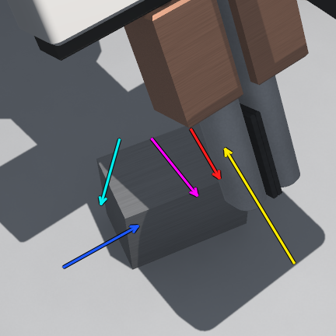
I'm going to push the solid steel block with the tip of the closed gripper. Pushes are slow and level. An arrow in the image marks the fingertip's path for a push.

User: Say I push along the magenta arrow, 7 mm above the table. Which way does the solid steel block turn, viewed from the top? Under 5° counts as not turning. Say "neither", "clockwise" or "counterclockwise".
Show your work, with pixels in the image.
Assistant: The push goes from [151, 139] to [196, 195].
In the image, it goes mostly down.
The center of mass is at [175, 192]. Projected to the push's height, it's at [175, 210].
The push's line passes right of the center of mass.
Pushing down, right of the center of mass, turns it clockwise.
Answer: clockwise
